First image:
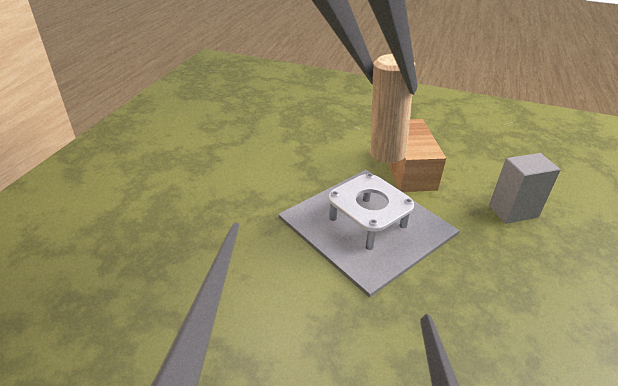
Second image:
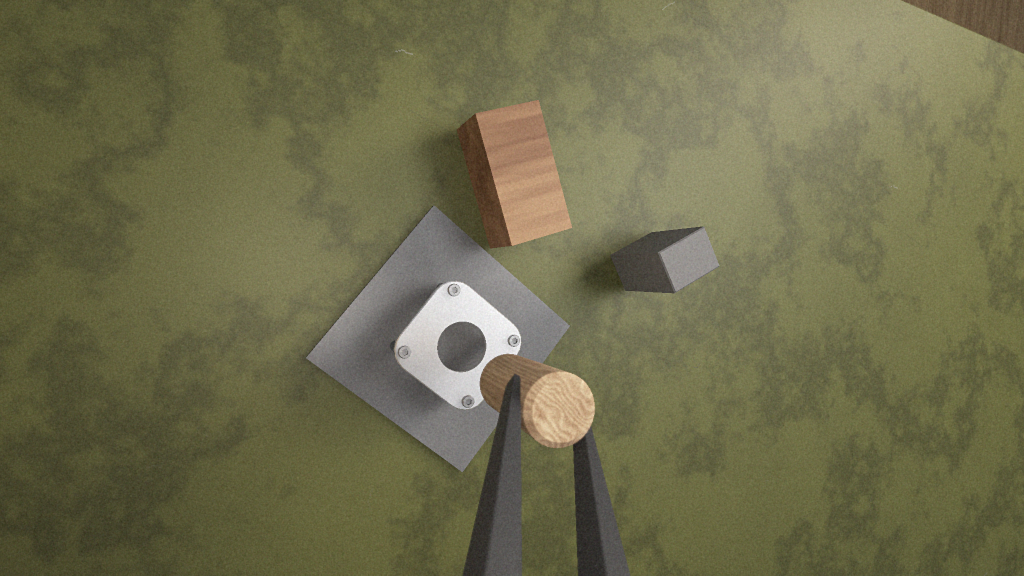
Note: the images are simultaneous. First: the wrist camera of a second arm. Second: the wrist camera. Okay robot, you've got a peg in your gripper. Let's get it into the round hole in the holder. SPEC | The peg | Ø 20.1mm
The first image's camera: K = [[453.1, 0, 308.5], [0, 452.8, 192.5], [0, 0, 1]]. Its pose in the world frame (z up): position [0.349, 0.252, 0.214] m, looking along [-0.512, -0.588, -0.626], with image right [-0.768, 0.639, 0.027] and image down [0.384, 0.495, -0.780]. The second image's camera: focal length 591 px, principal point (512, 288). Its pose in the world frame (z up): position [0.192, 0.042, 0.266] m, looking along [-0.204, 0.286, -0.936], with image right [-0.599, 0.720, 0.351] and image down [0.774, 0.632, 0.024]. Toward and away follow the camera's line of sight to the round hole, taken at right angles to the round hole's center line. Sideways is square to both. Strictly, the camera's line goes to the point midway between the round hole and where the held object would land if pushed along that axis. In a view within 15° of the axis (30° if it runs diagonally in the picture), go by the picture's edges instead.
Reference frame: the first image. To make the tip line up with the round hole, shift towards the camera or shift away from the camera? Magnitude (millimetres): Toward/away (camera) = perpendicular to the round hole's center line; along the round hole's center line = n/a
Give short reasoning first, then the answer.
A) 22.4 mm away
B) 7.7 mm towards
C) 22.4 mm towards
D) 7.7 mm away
The first image: tip at (388, 155), round hole at (372, 199)
The second image: tip at (506, 381), round hole at (462, 346)
Let g be the gap along the axis, d the offset away from the first image's camera, and s the offset to the right in the first image
s ≈ 5.2 mm
In the first image it looks 25.6 mm out along the axis: 0.78 g + 0.63 d - 0.01 s = 25.6
In the second image it looks 5.1 mm across the axis (down is positive): -0.92 d - 0.39 s = 5.1
Solving: g = 39.1 mm, d = -7.7 mm
Final answer: D
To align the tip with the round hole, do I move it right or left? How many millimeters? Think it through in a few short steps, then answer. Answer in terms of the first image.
Tip at (388, 155), round hole at (372, 199)
Gap along the axis ≈ 39.2 mm
Pushed straight in, it lands at (379, 208)
Its miss has a component of 8.5 px right
Scale that way ≈ 1.62 px/mm
Offset = 8.5 / 1.62 = 5.2 mm
Final answer: left, 5.2 mm
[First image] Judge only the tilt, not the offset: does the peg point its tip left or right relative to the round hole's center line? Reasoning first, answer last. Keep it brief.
Tip at (388, 155)
50 mm back along its center line: (393, 69)
If it were straight, that would be at (402, 71)
The difference has a component of 8.3 px left
At about 2.05 px/mm, that's 8.3 / 2.05 = 4.0 mm
Its tail end leans asin(4.0 / 50) = 5° that way, so its tip points right
Final answer: right
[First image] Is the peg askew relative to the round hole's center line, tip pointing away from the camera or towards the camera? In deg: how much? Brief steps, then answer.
Tip at (388, 155)
50 mm back along its center line: (393, 69)
If it were straight, that would be at (402, 71)
The difference has a component of 1.5 px away from the camera
At about 0.82 px/mm, that's 1.5 / 0.82 = 1.8 mm
Its tail end leans asin(1.8 / 50) = 2° that way, so its tip points towards the camera
Final answer: towards, 2 deg
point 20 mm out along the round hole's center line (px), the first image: (376, 173)
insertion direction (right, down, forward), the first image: [-0.03, 0.78, 0.63]
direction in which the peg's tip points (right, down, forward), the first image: [0.04, 0.81, 0.58]
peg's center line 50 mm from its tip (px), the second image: (555, 407)
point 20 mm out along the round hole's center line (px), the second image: (476, 353)
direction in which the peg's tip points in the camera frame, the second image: [-0.27, 0.01, 0.96]
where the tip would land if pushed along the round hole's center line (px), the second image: (473, 365)
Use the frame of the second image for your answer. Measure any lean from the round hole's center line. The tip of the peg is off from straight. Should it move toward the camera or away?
toward
